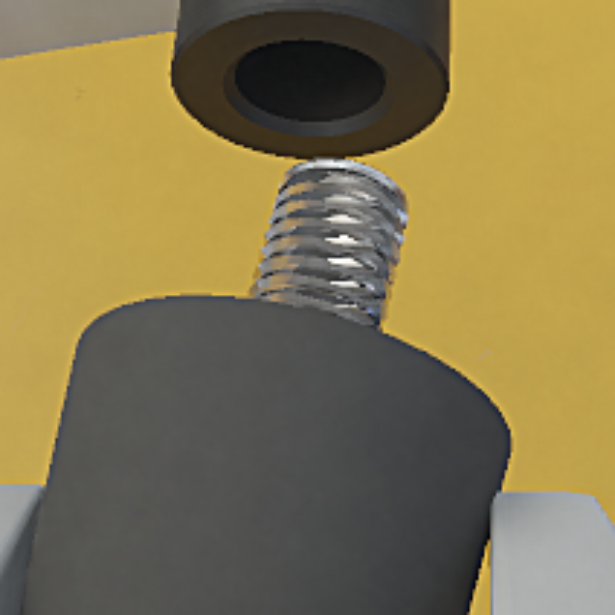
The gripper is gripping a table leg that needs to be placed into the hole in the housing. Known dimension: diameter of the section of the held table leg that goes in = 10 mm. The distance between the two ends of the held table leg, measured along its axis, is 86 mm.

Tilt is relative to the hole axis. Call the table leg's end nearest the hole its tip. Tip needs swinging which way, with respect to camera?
Toward the camera.

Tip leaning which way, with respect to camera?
Away from the camera.

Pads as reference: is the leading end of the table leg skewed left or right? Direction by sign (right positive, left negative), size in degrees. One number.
9.3

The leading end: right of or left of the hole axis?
Right

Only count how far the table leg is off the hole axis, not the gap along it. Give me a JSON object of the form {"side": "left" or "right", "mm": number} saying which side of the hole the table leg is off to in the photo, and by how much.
{"side": "right", "mm": 3.2}

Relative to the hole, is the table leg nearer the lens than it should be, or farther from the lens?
Farther

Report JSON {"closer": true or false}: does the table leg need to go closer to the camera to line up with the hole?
{"closer": true}

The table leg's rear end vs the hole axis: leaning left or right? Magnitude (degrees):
9.7° left

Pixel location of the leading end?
(345, 194)

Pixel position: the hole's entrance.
(309, 90)

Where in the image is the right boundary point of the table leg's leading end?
(409, 207)

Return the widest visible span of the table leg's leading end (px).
130

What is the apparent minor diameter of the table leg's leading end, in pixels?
70

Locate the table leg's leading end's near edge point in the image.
(349, 157)

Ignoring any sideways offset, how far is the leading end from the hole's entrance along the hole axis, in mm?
6.8 mm

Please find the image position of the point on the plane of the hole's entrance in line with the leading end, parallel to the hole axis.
(350, 115)
